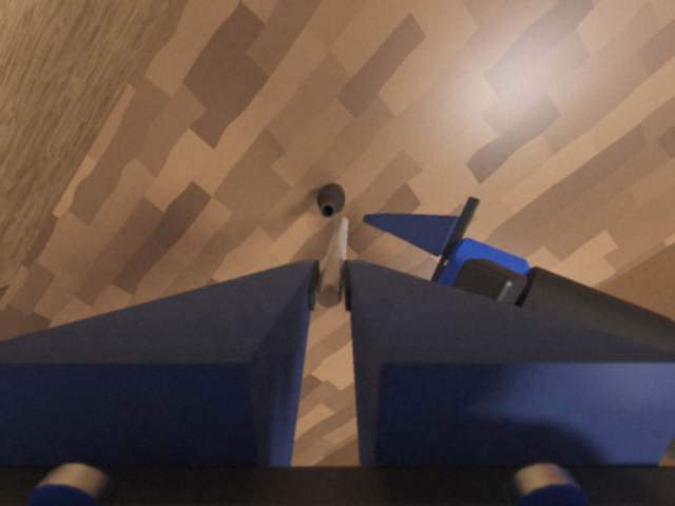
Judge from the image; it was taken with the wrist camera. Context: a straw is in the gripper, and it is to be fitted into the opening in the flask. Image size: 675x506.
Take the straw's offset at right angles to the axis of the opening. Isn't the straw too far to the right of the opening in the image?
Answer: Yes

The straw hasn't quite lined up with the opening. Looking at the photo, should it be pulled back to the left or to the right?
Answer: It should be pulled back to the left.

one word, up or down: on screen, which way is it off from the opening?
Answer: down

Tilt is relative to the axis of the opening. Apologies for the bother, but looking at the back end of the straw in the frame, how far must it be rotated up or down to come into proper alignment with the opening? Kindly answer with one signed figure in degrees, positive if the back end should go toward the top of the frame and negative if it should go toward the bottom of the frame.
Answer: -5°

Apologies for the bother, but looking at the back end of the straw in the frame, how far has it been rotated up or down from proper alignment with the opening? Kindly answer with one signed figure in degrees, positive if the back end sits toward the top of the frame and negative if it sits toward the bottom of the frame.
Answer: +5°
